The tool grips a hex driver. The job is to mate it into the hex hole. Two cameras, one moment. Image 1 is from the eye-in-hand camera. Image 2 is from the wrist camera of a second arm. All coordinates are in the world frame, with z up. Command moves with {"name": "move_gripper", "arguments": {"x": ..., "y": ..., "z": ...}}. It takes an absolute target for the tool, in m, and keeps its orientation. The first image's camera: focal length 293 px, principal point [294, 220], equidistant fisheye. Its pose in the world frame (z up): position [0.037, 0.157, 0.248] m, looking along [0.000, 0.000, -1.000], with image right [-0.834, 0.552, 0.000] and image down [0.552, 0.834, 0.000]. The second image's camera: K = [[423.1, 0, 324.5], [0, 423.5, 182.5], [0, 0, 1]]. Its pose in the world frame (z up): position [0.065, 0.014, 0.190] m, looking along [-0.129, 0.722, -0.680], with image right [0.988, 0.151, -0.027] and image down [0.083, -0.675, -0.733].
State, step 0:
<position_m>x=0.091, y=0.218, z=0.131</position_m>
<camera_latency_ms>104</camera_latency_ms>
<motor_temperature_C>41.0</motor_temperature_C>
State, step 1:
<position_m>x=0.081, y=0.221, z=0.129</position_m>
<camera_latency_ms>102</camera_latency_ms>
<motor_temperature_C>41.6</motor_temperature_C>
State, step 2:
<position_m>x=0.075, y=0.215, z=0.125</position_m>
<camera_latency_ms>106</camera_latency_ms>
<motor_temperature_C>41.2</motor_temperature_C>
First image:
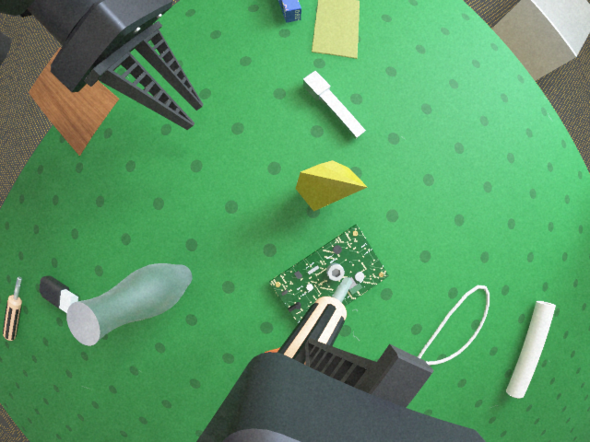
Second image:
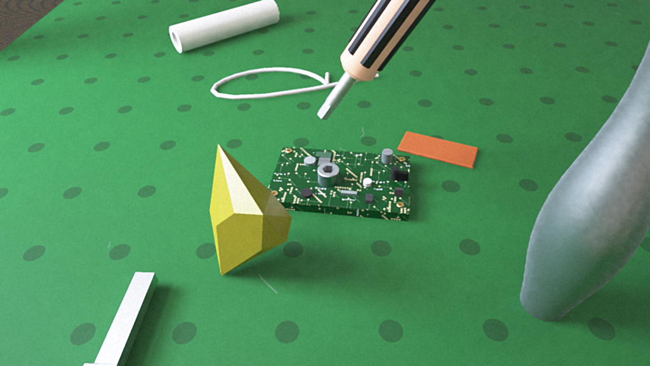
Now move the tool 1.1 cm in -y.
{"name": "move_gripper", "arguments": {"x": 0.075, "y": 0.204, "z": 0.125}}
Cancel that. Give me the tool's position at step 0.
x=0.091, y=0.218, z=0.131
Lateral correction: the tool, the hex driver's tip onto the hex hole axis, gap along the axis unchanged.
{"name": "move_gripper", "arguments": {"x": 0.078, "y": 0.215, "z": 0.125}}
